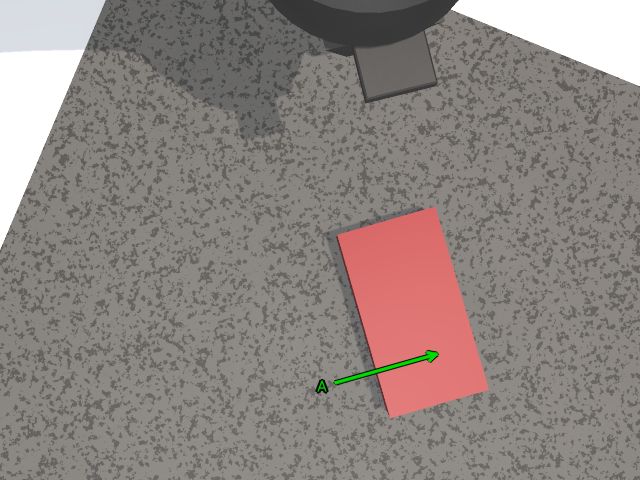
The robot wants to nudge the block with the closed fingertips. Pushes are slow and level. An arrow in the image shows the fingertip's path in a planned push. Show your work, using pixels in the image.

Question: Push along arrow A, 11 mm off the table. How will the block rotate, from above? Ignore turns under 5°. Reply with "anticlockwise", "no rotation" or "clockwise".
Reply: Center of mass: [409, 310]
Path: [335, 382] to [436, 354]
Looking along the push, its line passes 28 mm right of the center of mass.
Pushing on the right turns it counterclockwise.
Answer: anticlockwise
